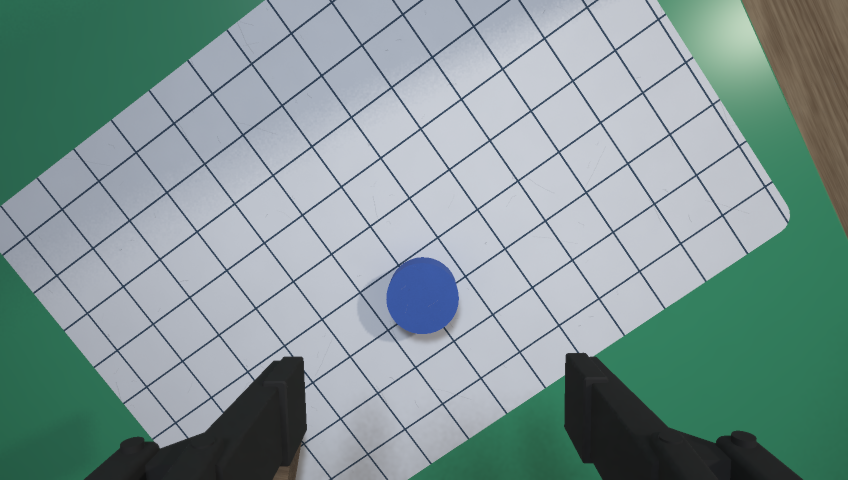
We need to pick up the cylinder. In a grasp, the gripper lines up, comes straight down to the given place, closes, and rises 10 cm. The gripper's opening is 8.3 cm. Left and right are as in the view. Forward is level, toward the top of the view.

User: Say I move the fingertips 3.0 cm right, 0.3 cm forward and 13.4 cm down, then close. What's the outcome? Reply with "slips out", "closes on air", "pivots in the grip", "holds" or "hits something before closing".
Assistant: hits something before closing

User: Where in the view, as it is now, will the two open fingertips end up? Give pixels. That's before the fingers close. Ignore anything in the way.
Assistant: (412, 292) and (557, 290)

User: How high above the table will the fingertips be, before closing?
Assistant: 0.9 cm

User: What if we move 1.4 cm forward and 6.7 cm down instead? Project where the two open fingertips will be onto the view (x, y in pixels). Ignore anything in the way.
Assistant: (340, 301) and (527, 298)

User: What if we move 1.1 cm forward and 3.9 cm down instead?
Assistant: (328, 326) and (539, 323)

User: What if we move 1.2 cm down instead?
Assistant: (313, 379) and (555, 377)

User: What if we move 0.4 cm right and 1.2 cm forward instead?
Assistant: (316, 359) and (577, 356)

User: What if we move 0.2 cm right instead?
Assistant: (311, 394) and (570, 391)

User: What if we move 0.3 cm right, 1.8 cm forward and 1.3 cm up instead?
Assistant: (304, 354) and (589, 350)
